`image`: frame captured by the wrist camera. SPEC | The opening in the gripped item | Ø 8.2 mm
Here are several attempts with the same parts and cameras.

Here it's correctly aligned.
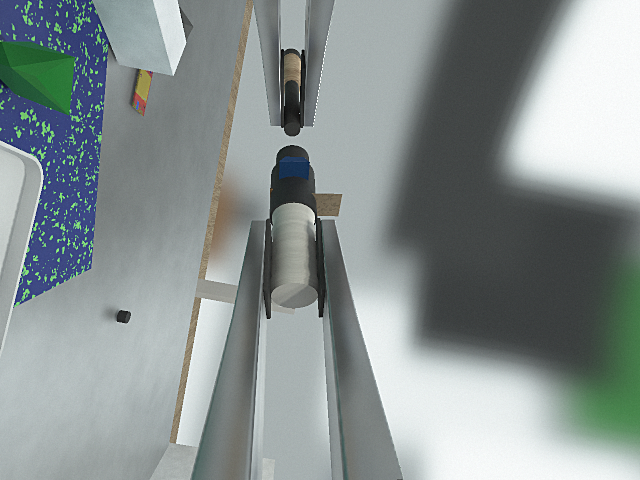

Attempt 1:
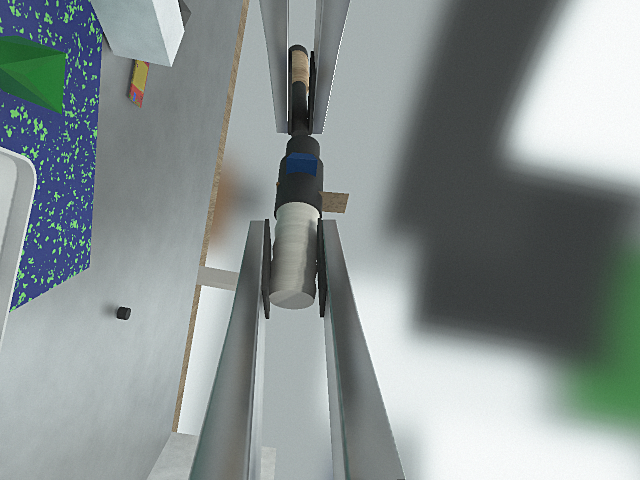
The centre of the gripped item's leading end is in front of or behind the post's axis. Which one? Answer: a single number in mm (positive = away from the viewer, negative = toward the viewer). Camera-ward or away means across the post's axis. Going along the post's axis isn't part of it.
-0.9
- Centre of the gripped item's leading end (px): (303, 147)
